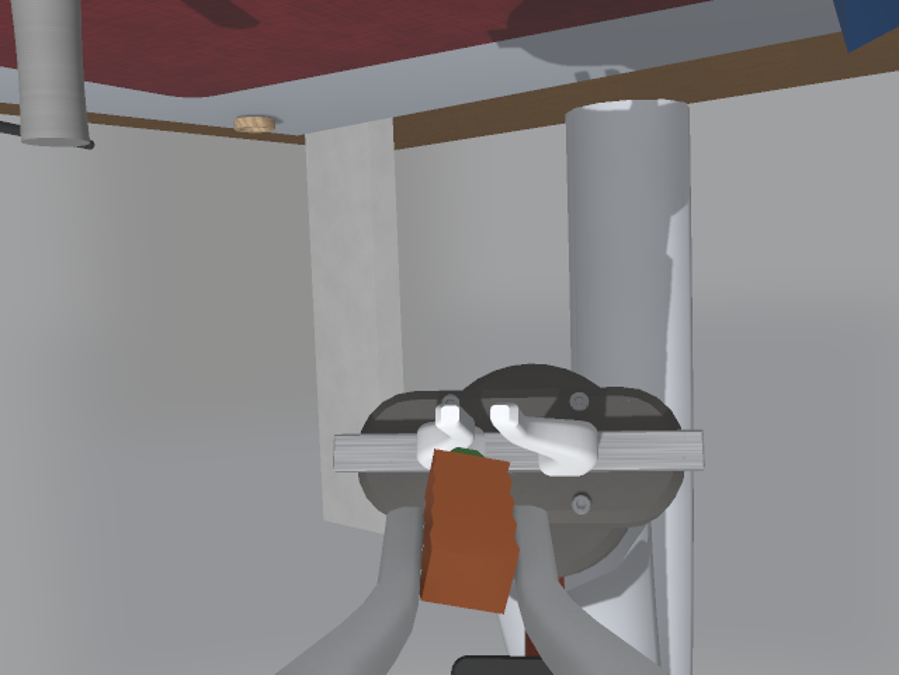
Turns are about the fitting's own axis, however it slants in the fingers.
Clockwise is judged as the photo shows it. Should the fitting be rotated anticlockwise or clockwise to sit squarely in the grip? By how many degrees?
anticlockwise, 12 degrees
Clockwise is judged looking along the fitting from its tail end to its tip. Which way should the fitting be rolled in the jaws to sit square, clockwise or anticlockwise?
anticlockwise
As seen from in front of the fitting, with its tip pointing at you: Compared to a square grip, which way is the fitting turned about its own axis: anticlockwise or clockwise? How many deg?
anticlockwise, 12 degrees
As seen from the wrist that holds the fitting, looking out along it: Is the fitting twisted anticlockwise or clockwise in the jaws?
clockwise
